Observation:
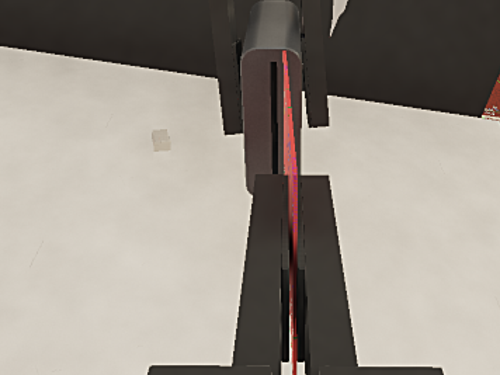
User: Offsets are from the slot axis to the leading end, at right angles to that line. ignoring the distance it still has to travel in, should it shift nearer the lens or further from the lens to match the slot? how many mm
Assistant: further from the lens, 5.3 mm
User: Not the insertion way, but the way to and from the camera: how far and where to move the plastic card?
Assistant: 5.3 mm farther from the camera
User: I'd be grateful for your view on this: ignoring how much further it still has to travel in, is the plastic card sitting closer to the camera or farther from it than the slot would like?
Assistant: closer
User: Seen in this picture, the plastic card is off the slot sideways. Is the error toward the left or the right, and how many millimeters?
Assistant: Toward the right, 3.8 mm
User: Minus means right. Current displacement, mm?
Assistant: -3.8 mm
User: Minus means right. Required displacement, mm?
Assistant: 3.8 mm
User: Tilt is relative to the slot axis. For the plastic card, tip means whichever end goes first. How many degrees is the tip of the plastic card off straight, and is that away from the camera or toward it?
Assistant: 7°, away from the camera
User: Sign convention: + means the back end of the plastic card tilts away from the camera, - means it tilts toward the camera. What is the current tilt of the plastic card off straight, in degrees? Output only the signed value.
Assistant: -7
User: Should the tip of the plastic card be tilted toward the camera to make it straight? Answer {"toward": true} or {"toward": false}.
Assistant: {"toward": true}
